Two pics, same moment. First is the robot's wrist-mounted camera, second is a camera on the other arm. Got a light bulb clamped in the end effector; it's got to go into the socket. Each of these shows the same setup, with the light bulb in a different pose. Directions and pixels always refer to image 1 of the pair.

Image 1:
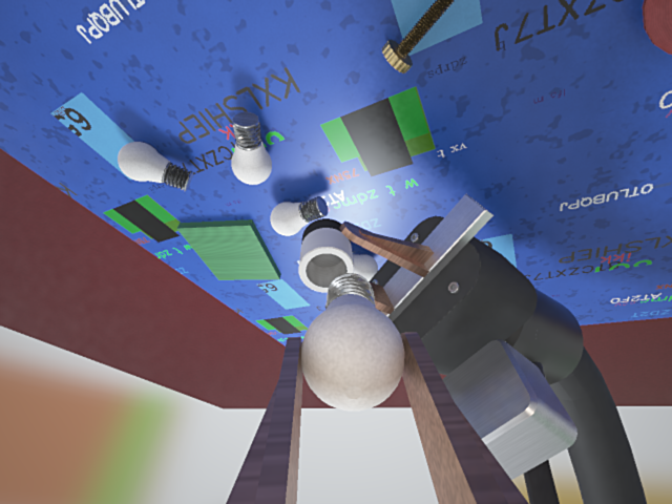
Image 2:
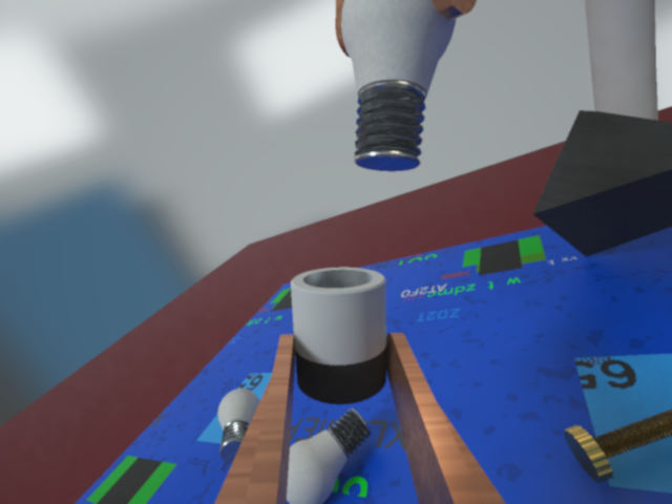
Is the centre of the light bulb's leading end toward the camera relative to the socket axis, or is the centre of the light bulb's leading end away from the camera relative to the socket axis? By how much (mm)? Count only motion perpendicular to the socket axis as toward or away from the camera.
Toward, 7.9 mm
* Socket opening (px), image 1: (326, 271)
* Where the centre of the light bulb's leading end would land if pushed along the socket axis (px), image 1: (345, 251)
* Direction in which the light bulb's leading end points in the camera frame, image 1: [0.02, -0.36, 0.93]

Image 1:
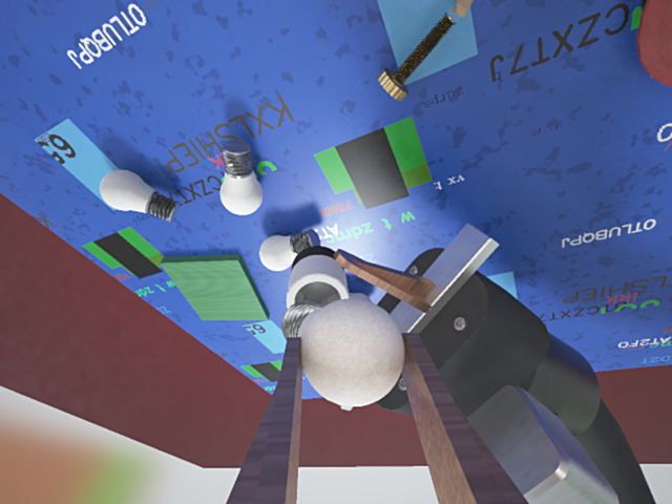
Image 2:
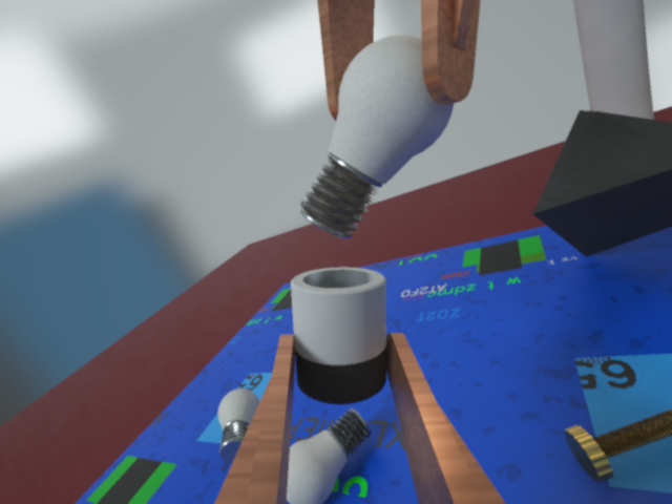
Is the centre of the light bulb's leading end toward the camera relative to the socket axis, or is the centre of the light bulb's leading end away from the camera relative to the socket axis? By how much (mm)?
0.0 mm
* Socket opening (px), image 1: (318, 302)
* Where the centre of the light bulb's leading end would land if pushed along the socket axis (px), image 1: (304, 301)
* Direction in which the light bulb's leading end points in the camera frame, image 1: [-0.47, -0.02, 0.88]

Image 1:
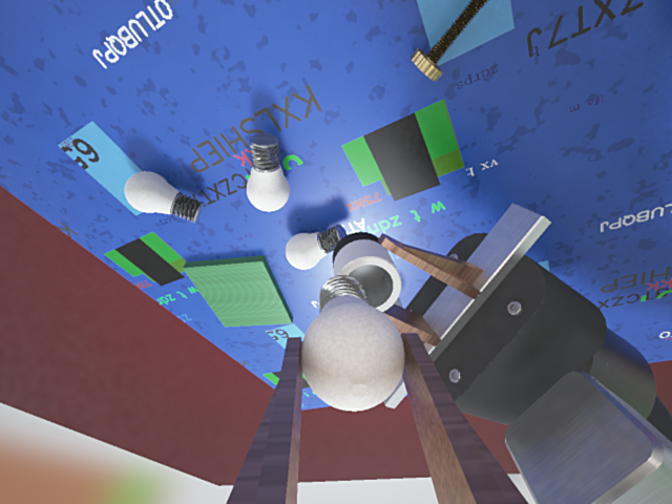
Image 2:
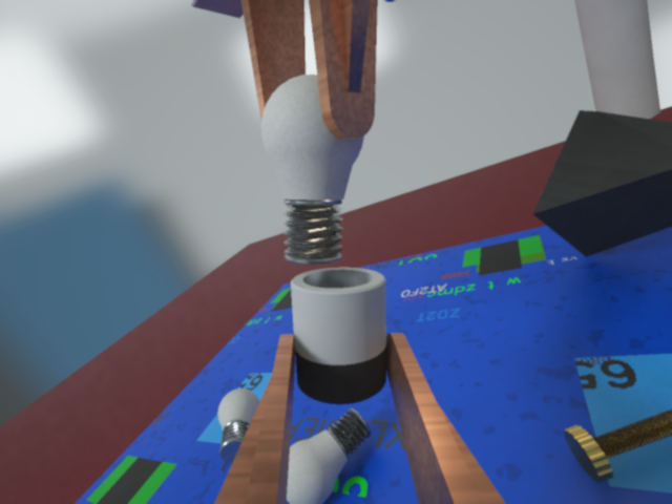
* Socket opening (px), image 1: (368, 287)
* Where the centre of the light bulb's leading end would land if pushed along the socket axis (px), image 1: (340, 290)
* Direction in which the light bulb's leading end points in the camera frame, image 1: [-0.07, -0.33, 0.94]

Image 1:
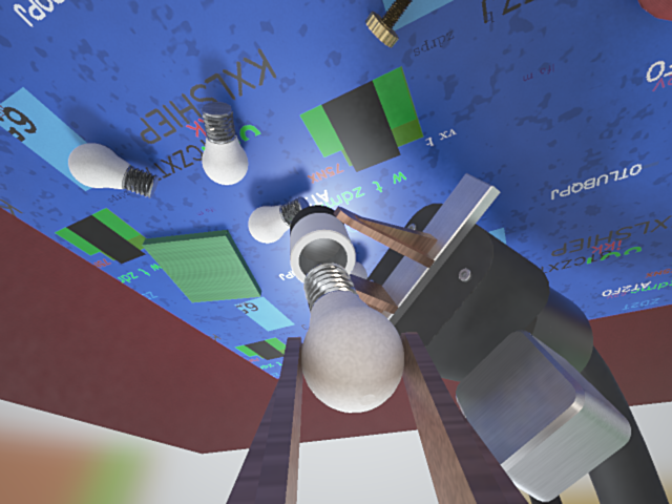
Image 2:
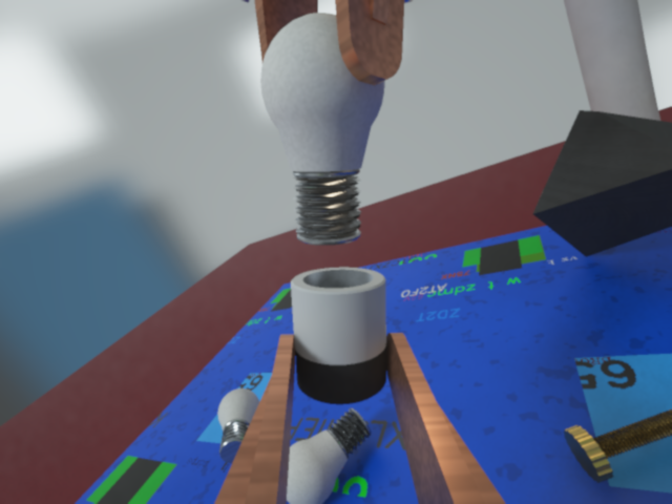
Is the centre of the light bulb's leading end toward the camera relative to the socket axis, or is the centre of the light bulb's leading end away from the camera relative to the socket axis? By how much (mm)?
Away, 1.9 mm
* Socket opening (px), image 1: (323, 260)
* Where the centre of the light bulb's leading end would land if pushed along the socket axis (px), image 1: (323, 266)
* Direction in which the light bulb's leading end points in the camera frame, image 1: [-0.23, -0.50, 0.84]
